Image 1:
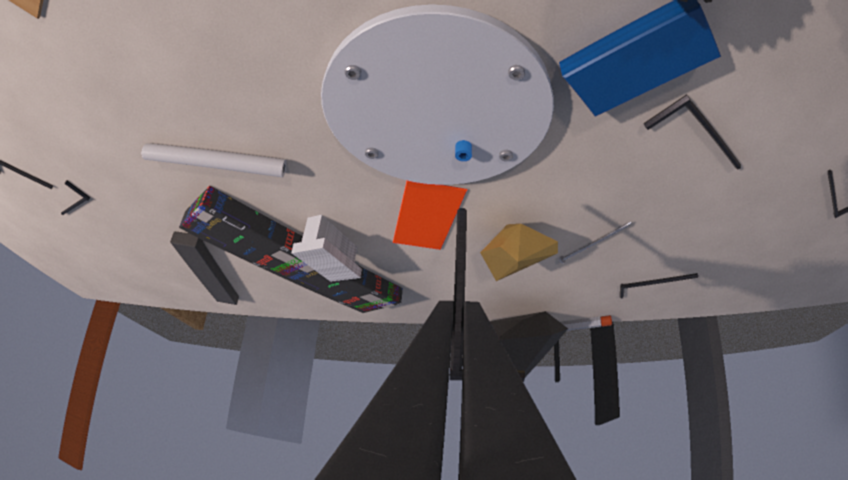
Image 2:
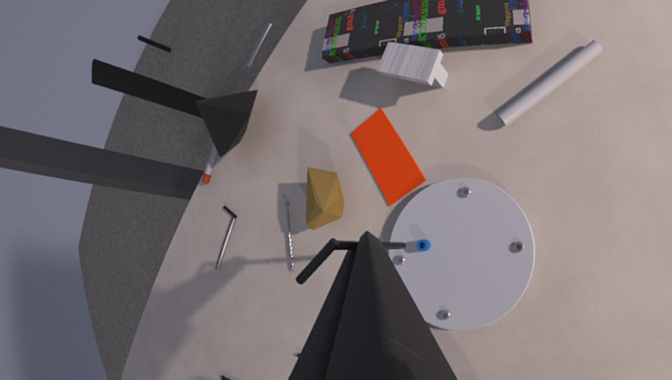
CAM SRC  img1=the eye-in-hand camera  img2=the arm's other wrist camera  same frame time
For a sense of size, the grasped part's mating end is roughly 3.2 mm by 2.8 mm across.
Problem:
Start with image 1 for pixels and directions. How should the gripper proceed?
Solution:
It's lined up and straight, so slide it straight in.
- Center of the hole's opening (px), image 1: (463, 156)
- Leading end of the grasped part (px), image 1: (462, 209)
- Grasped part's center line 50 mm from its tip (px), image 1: (456, 364)
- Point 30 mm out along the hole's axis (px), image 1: (461, 228)
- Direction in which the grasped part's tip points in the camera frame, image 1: [0.07, -0.87, 0.50]
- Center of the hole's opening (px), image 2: (422, 245)
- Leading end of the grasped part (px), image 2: (403, 245)
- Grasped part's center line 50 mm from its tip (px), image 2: (337, 245)
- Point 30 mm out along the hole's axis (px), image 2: (396, 245)
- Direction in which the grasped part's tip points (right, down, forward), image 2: [0.59, 0.14, 0.79]
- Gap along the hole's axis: 23.1 mm
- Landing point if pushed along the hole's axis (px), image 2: (422, 245)
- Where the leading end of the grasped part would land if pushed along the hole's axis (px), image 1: (463, 155)
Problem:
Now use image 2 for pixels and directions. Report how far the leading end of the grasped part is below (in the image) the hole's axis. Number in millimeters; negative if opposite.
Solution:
0.0
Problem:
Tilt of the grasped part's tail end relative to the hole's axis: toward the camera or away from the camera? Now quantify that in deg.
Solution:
0 degrees
